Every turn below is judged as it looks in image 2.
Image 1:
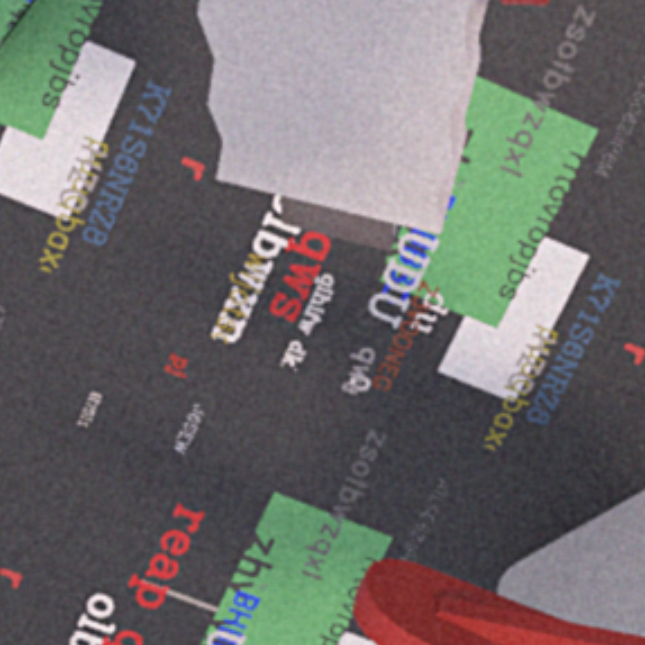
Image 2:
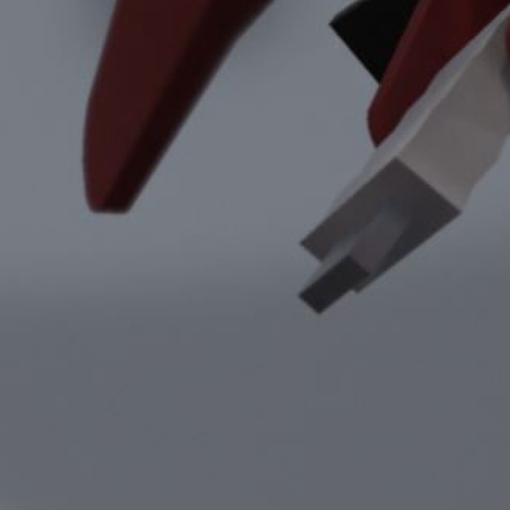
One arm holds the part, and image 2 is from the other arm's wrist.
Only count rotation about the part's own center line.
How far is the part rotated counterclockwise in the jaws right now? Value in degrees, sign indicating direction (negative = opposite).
14

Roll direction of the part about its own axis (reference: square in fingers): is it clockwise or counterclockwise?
counterclockwise
